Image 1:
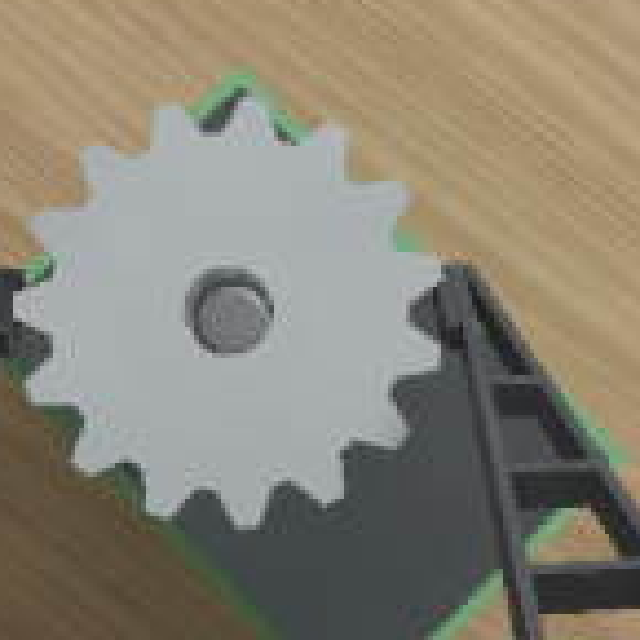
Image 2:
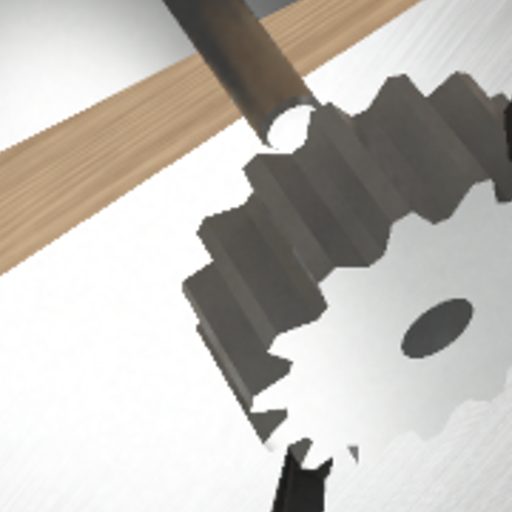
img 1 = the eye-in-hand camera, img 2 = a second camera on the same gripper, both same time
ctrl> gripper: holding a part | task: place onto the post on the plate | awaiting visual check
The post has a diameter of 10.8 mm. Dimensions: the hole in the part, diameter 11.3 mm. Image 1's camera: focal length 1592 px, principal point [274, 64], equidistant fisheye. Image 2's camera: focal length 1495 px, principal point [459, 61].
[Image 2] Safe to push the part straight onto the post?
Yes. It's lined up and straight, so guide it straight on.
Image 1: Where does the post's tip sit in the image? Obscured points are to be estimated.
[234, 321]
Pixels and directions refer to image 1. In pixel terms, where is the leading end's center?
[231, 317]
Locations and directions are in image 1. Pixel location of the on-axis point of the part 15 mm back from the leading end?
[229, 312]
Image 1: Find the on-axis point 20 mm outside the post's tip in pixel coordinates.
[231, 315]
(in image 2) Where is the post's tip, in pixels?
[294, 127]
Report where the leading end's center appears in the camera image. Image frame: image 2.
[360, 221]
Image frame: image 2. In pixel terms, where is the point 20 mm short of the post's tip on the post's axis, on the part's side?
[358, 217]
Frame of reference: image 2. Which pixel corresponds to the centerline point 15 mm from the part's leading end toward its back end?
[413, 295]
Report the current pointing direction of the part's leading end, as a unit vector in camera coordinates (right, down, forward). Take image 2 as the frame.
[-0.52, -0.61, 0.59]
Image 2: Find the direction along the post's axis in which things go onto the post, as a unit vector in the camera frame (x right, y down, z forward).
[-0.53, -0.61, 0.59]
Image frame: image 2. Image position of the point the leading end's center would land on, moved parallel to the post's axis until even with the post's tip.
[293, 127]
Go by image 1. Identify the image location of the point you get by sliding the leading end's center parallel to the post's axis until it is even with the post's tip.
[234, 322]
